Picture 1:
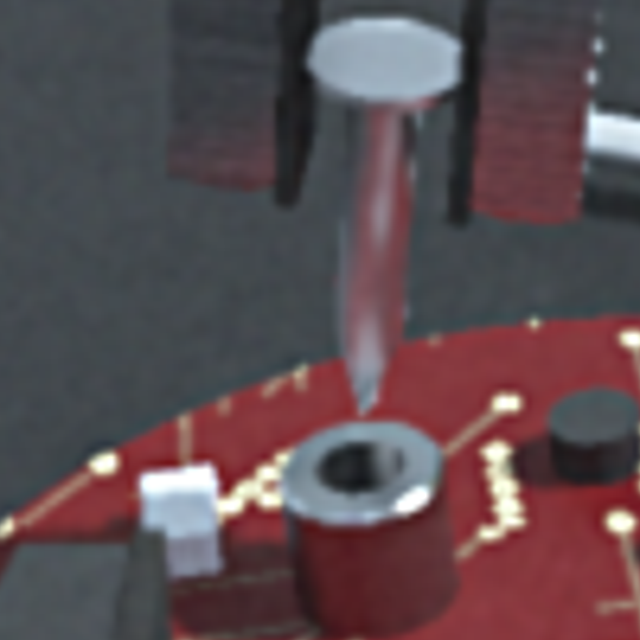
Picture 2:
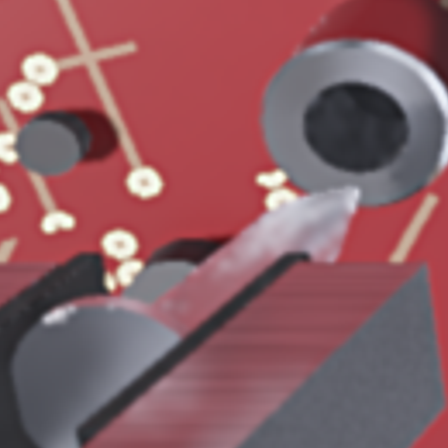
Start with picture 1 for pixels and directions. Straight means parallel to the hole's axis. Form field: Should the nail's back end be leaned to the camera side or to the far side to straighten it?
The back end should be leaned 4° to the far side.
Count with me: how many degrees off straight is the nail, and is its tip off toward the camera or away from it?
4 degrees, away from the camera.
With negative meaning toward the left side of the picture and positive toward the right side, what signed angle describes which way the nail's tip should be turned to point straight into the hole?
+9°
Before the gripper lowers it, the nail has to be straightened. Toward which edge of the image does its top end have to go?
Left
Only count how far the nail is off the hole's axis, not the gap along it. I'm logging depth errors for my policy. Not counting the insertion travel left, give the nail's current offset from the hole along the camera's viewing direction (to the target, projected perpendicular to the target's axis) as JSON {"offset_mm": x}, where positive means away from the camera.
{"offset_mm": 3.6}
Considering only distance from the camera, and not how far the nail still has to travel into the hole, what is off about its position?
It is too far from the camera
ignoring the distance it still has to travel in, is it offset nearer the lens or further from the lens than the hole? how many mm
further from the lens, 3.6 mm
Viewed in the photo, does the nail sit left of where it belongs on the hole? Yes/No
No
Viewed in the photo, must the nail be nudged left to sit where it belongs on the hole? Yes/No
Yes
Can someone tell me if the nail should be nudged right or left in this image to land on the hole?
It should be nudged left.
